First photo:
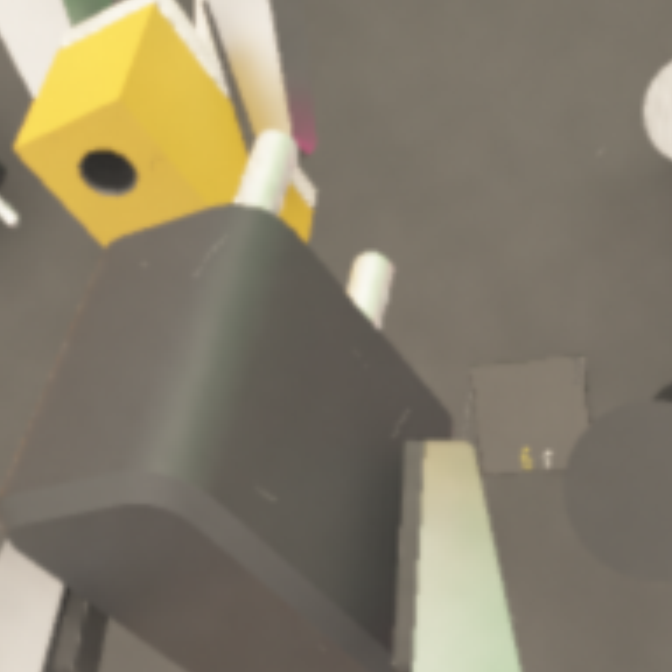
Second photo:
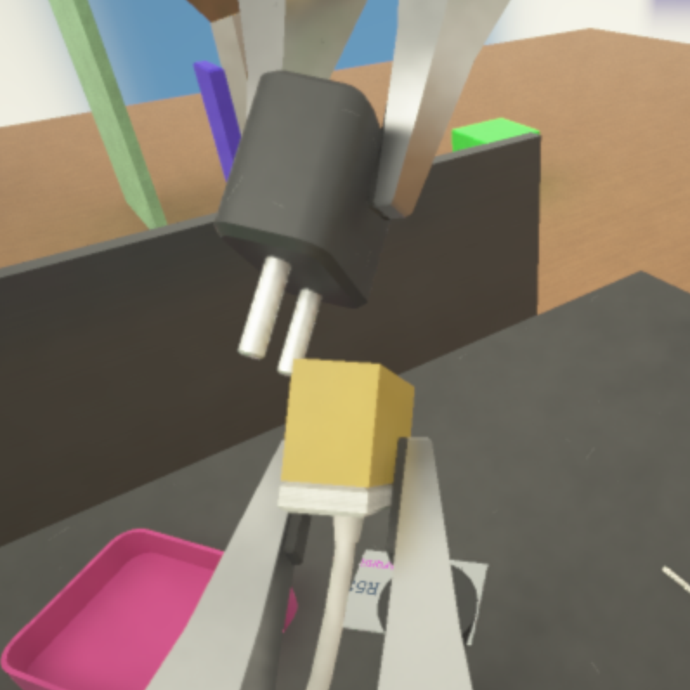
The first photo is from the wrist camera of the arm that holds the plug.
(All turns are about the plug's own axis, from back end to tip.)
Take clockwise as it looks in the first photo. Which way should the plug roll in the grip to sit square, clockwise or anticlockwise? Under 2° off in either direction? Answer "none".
clockwise
